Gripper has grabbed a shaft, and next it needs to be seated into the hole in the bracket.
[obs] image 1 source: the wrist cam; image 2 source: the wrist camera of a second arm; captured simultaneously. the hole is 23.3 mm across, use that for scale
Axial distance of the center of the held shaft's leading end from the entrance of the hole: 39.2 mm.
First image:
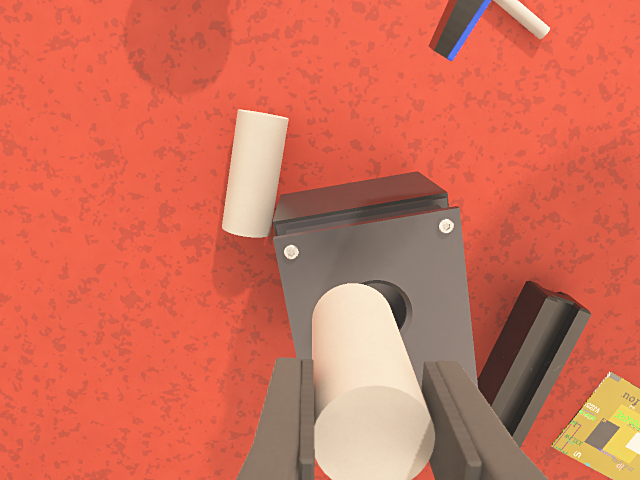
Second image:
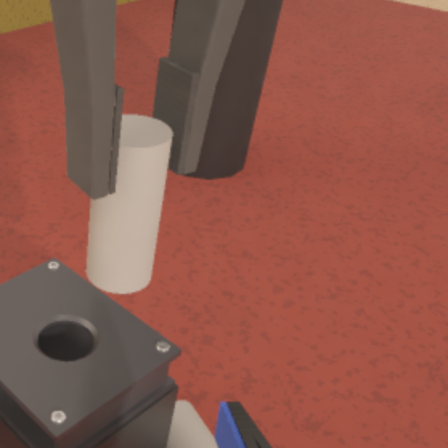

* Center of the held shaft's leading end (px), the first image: (352, 321)
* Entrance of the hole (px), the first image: (375, 315)
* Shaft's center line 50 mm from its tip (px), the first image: (370, 425)
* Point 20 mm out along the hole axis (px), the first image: (382, 339)
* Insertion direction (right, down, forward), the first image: [-0.02, -0.26, 0.96]
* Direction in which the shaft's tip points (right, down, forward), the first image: [-0.01, -0.26, 0.97]
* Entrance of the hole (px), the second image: (65, 337)
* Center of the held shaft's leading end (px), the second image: (118, 272)
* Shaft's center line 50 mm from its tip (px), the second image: (132, 144)
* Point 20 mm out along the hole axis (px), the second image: (67, 299)
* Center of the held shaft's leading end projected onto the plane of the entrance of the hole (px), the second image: (110, 349)
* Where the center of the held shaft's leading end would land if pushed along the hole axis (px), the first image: (343, 276)

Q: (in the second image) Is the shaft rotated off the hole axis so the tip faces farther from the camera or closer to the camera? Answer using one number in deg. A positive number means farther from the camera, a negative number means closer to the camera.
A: 0

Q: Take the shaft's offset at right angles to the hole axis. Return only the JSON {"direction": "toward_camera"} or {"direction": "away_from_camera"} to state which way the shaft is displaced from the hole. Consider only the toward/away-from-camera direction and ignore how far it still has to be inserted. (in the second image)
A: {"direction": "toward_camera"}

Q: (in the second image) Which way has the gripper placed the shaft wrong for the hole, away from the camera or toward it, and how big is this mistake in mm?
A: Toward the camera, 5.1 mm.
